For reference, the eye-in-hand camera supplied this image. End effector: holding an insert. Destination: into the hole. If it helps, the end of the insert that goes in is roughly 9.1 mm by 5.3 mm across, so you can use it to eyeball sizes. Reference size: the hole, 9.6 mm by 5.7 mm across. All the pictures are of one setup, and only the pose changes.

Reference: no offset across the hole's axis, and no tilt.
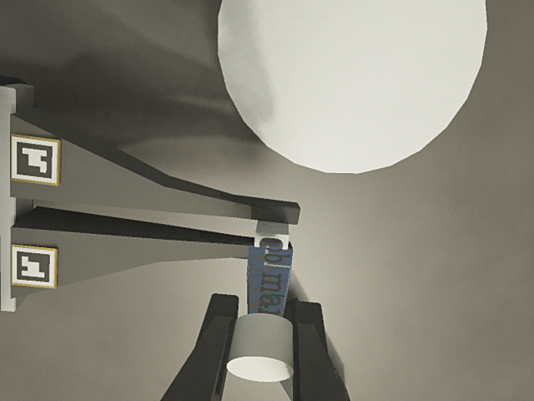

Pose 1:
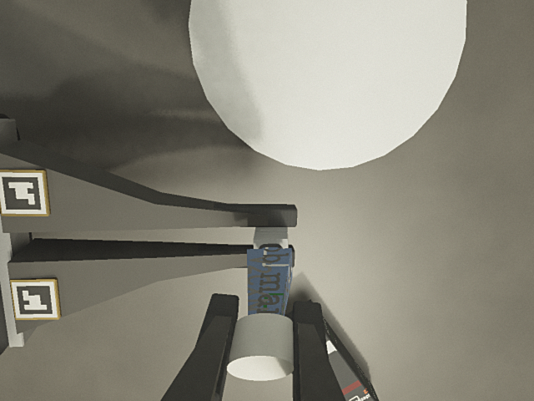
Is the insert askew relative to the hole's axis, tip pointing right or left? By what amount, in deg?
0 deg

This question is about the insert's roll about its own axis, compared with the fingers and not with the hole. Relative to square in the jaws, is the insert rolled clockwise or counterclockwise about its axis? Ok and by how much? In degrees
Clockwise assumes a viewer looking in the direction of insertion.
7 deg counterclockwise

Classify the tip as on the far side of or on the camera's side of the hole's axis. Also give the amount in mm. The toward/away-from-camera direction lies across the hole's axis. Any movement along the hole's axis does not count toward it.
0.0 mm

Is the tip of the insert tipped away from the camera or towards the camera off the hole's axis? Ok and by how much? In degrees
0 deg
